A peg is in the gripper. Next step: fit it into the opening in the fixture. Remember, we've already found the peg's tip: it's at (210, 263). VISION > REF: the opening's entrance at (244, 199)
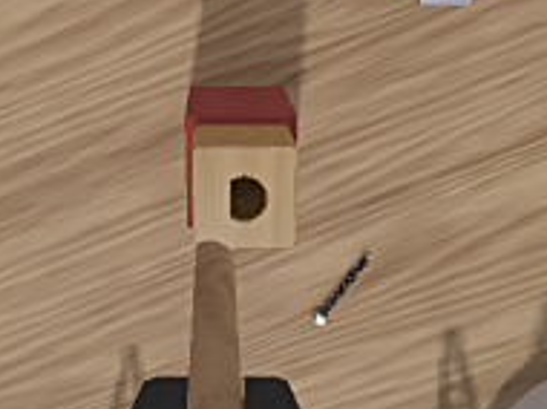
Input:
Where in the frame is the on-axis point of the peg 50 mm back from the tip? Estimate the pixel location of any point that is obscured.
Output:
(208, 375)
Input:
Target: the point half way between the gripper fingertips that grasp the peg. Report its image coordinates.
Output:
(215, 388)
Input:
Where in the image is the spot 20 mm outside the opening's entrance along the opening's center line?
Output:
(247, 223)
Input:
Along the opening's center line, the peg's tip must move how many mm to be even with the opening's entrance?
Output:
Can't tell exactly from nearly end-on: about 33 to 56 mm. A look from the side would settle it.
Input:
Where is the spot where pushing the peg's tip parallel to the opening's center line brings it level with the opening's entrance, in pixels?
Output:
(210, 205)
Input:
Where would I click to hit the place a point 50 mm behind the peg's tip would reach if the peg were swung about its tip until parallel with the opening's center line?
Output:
(208, 375)
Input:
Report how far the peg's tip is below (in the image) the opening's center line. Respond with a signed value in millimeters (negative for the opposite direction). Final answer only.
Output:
1.3
